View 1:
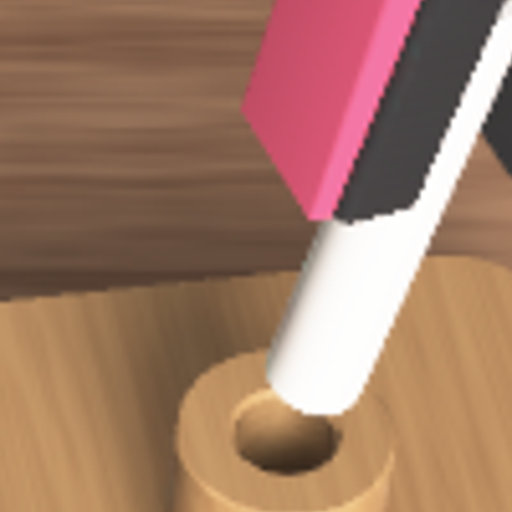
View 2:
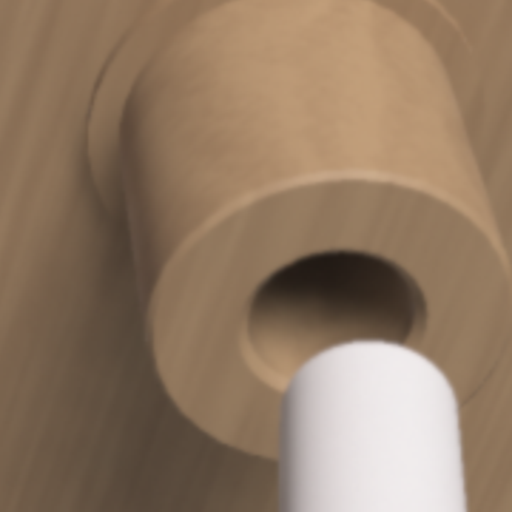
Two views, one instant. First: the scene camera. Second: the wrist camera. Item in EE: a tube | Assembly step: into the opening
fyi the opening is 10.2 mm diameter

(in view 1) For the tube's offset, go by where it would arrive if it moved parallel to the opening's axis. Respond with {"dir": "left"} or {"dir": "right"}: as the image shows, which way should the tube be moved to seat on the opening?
{"dir": "left"}
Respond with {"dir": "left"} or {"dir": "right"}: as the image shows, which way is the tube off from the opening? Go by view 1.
{"dir": "right"}
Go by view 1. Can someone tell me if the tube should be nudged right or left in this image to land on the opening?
It should be nudged left.
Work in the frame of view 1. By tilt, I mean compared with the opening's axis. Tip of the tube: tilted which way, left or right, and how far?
10° to the left
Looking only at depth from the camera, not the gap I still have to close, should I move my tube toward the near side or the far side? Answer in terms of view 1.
Toward the far side.
